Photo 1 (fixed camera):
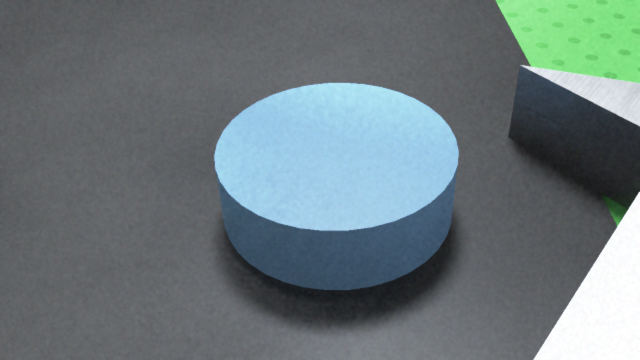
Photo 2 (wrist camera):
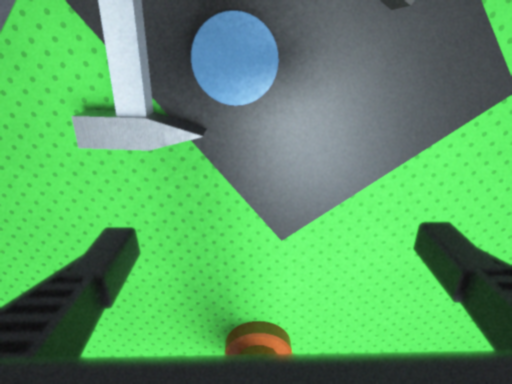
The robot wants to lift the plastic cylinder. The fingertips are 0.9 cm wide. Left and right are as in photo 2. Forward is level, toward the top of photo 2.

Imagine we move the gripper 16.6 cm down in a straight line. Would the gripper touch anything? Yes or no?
No
